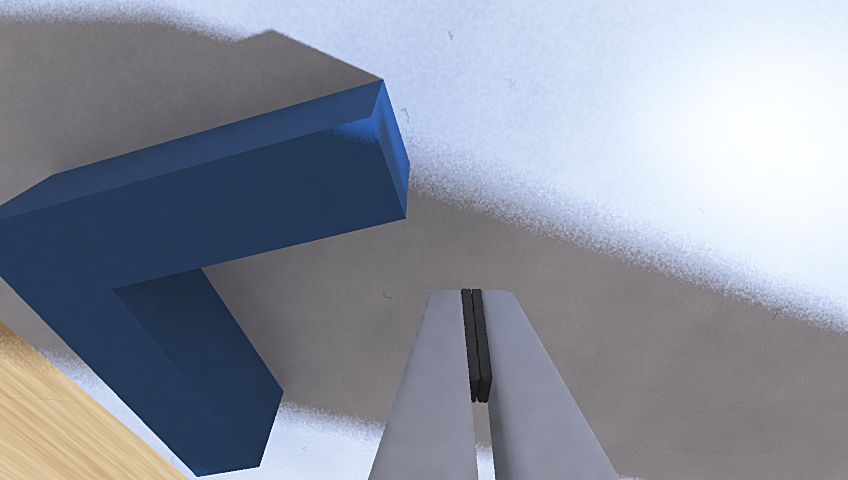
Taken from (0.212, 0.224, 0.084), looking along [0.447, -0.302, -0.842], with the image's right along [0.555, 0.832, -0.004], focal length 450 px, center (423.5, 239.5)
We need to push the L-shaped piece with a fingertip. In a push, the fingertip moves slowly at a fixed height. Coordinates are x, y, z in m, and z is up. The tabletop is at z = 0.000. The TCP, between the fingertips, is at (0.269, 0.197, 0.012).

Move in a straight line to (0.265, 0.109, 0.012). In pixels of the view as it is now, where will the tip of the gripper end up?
(176, 433)

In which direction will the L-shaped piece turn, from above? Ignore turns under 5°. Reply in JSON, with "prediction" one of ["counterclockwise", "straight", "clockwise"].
{"prediction": "clockwise"}
